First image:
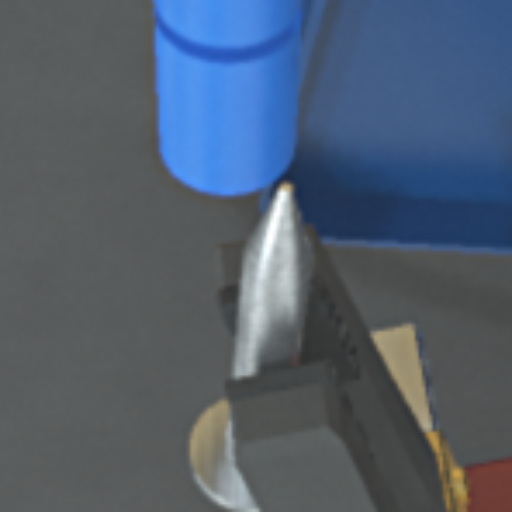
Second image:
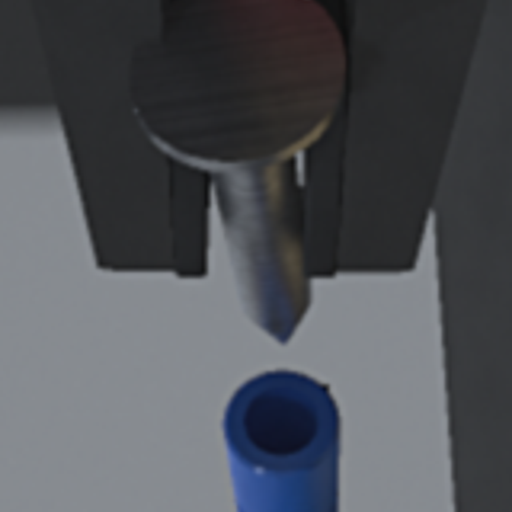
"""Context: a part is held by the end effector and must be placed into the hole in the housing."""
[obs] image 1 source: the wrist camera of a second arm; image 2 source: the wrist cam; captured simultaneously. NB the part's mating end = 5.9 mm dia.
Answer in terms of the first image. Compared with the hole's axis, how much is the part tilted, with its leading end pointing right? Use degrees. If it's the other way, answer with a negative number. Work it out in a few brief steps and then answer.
Leading end at (286, 187)
20 mm back along its center line: (268, 336)
If it were straight, that would be at (278, 328)
The difference has a component of 9.9 px left
At about 11.2 px/mm, that's 9.9 / 11.2 = 0.9 mm
Its back end leans asin(0.9 / 20) = 3° that way, so its leading end points right
Final answer: 3
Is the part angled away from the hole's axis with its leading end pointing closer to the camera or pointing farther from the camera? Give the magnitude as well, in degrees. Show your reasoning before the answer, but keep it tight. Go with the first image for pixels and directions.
Leading end at (286, 187)
20 mm back along its center line: (268, 336)
If it were straight, that would be at (278, 328)
The difference has a component of 9.2 px closer to the camera
At about 9.49 px/mm, that's 9.2 / 9.49 = 1.0 mm
Its back end leans asin(1.0 / 20) = 3° that way, so its leading end points farther from the camera
Final answer: Farther, 3 degrees
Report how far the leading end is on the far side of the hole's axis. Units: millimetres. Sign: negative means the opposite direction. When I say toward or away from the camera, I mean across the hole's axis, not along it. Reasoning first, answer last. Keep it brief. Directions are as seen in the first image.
The first image: leading end at (286, 187), hole at (227, 144)
The second image: leading end at (283, 340), hole at (281, 421)
Let g be the gap along the axis, d the offset away from the first image's camera, and s the offset to the right in the first image
s ≈ 4.7 mm
In the first image it looks 3.4 mm out along the axis: 0.64 g - 0.76 d + 0.02 s = 3.4
In the second image it looks 0.7 mm across the axis (right is positive): 1.0 d - 0.05 s = 0.7
Solving: g = 6.3 mm, d = 0.9 mm
Final answer: 0.9
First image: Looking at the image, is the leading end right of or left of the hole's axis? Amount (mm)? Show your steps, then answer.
Leading end at (286, 187), hole at (227, 144)
Gap along the axis ≈ 6.2 mm
Pushed straight in, it lands at (288, 136)
Its miss has a component of 60.9 px right
Scale that way ≈ 13.03 px/mm
Offset = 60.9 / 13.03 = 4.7 mm
Final answer: Right, 4.7 mm
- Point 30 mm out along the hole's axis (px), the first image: (226, 358)
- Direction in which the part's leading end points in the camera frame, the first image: [0.03, -0.69, -0.72]
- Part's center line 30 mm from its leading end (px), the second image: (251, 153)
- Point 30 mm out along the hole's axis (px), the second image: (268, 244)
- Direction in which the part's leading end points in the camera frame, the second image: [0.12, 0.36, 0.93]
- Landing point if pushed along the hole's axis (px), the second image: (285, 371)
